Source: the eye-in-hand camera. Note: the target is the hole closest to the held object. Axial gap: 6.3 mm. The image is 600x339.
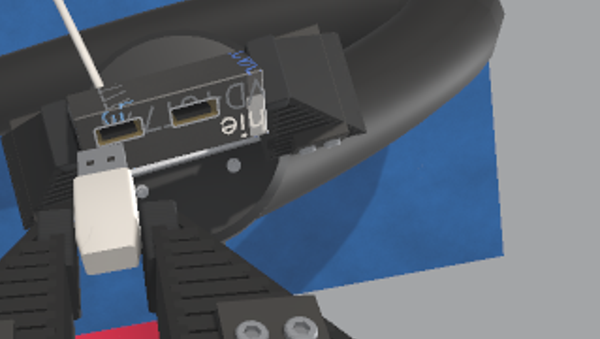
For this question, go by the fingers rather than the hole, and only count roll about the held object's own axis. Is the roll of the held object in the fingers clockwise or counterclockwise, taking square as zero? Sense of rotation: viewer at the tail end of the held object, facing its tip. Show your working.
Across its tip, its midline runs from (78, 158) to (124, 149)
Square in the fingers, that would run from (78, 155) to (124, 151)
So it's rolled about 8° counterclockwise
So: counterclockwise
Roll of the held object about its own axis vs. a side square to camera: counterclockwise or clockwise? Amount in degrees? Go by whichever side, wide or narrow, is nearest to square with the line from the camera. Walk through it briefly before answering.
Across its tip, its midline runs from (78, 158) to (124, 149)
Square to the camera, that would run from (78, 155) to (124, 151)
So it's rolled about 8° counterclockwise
So: 8° counterclockwise
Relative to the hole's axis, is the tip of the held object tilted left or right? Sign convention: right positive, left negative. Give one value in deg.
9
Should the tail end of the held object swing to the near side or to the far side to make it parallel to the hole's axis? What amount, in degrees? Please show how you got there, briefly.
If it were straight, the held object would be seen about 26° from end-on
It's seen about 38° from end-on
Its tail end leans 38 - 26 = 12° to the far side, so its tip points to the near side
So: 12° to the near side
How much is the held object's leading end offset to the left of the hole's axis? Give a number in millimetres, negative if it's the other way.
6.4
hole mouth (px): (119, 132)
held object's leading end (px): (101, 153)
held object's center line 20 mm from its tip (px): (105, 205)
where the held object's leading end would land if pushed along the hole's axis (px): (97, 143)
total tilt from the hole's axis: 14°
